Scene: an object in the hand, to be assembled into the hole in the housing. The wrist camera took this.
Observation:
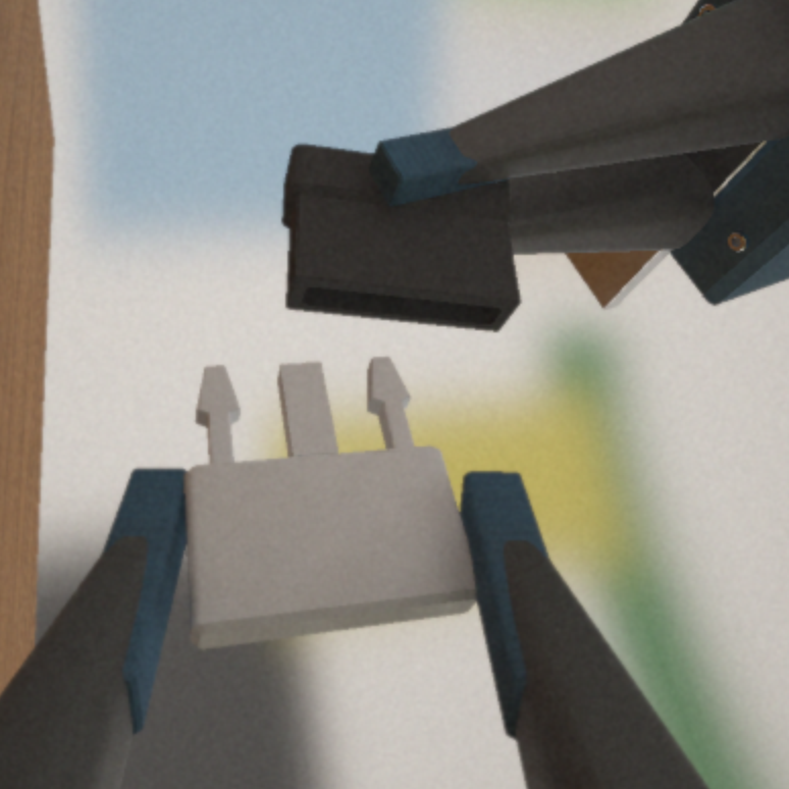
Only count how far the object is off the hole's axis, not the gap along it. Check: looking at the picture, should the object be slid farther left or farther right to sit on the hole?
Farther right

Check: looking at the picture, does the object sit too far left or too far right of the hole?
Too far left

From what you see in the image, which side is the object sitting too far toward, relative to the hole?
The left

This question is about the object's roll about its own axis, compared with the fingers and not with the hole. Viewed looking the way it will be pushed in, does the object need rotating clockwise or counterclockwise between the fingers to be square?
counterclockwise

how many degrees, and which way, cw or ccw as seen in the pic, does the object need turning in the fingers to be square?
8.2° ccw

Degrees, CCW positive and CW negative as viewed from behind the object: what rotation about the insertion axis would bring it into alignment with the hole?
-1.9°

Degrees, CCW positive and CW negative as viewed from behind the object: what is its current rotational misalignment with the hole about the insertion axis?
1.9°

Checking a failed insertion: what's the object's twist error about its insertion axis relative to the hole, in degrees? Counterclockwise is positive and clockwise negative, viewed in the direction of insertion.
1.9°

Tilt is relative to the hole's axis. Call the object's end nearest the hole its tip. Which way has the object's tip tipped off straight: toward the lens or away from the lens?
Away from the lens, by 6.5°.

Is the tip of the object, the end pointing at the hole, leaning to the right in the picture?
No

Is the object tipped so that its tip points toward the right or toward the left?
Its tip points toward the left.

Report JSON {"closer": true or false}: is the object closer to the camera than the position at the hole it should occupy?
{"closer": true}

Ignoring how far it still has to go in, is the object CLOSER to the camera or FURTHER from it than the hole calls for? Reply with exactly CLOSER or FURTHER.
CLOSER

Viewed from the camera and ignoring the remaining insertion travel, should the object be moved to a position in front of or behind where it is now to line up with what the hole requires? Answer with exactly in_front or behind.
behind
